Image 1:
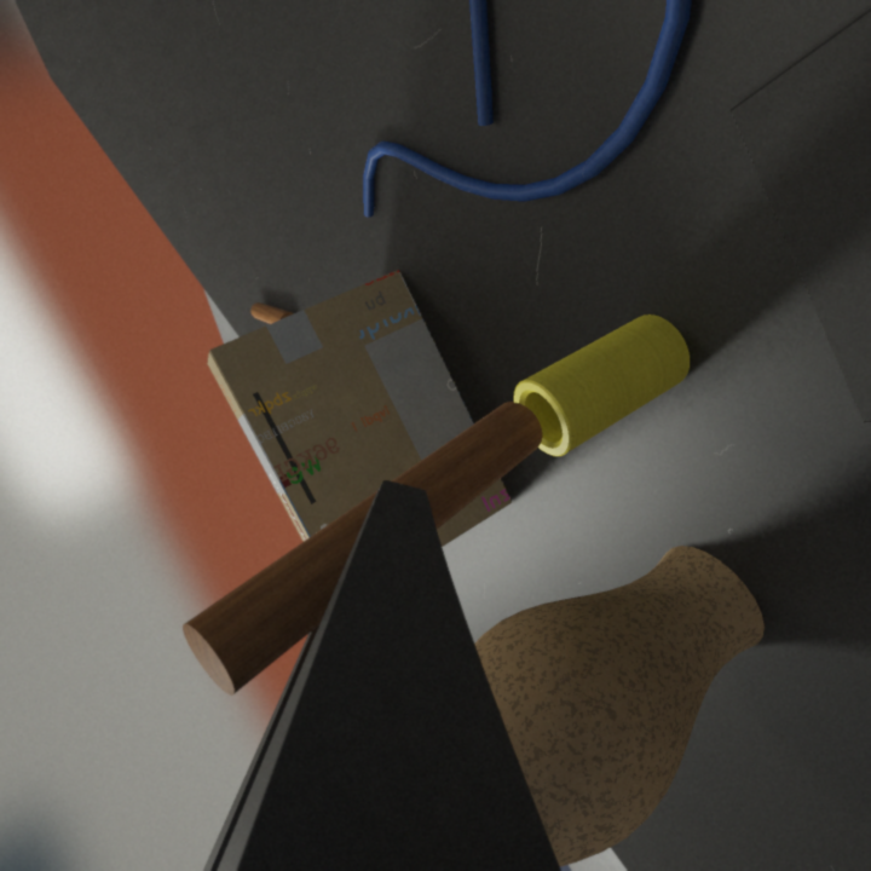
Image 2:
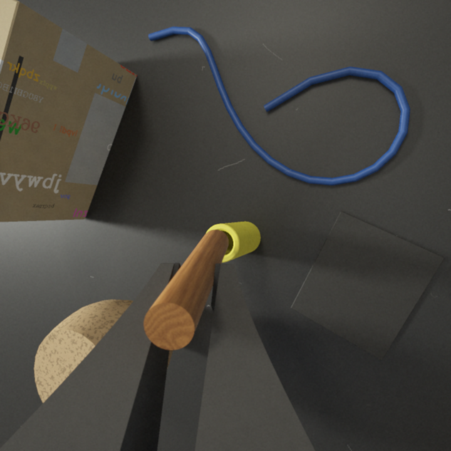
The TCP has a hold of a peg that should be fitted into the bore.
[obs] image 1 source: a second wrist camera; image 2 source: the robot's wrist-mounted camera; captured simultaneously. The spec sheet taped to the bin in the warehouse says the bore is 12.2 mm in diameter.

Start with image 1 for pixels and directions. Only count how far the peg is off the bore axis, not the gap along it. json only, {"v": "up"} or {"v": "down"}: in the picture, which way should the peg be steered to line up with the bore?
{"v": "down"}

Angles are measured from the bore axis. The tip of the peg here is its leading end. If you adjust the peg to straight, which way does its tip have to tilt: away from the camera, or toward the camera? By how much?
Toward the camera, 17 degrees

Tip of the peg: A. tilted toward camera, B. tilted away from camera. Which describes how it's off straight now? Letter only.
B
